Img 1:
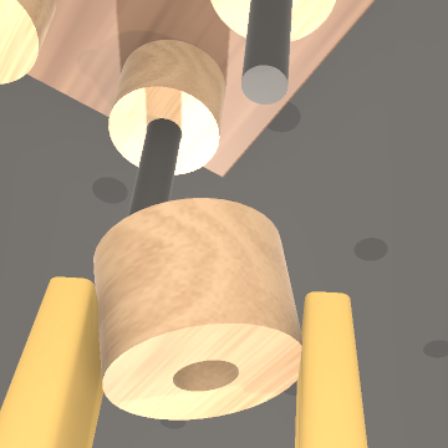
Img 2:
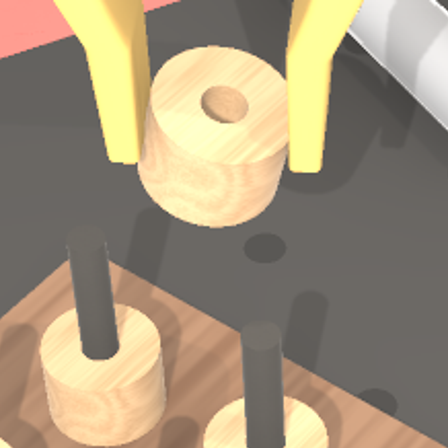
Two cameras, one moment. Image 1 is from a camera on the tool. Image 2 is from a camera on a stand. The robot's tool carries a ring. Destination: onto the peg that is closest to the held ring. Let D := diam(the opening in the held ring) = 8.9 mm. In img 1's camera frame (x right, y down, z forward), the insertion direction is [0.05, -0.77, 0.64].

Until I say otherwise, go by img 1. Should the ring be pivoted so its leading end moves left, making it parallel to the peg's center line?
no

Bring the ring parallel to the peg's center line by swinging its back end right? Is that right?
no

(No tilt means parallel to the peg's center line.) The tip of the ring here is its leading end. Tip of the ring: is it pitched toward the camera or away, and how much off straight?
Toward, 6.9°

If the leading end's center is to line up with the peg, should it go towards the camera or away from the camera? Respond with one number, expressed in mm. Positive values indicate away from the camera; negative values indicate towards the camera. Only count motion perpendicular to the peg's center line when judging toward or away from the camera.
0.7

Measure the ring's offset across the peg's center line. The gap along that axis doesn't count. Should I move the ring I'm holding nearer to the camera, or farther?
I should move it farther.

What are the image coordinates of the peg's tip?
[264, 85]

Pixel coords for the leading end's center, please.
[188, 256]

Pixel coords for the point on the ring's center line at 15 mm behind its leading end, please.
[201, 346]

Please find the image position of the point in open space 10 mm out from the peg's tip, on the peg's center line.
[261, 120]

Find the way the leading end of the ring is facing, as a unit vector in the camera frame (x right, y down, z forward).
[-0.16, -0.84, 0.52]

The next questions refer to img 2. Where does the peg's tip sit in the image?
[260, 335]

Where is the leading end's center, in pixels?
[208, 169]

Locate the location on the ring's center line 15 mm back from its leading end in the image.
[220, 120]

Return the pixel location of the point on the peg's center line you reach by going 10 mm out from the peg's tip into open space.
[259, 301]

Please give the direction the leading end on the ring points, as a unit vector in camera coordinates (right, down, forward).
[-0.22, 0.48, 0.85]

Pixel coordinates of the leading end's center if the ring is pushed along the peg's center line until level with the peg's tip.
[218, 327]

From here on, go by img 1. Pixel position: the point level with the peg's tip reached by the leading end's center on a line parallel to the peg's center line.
[215, 75]
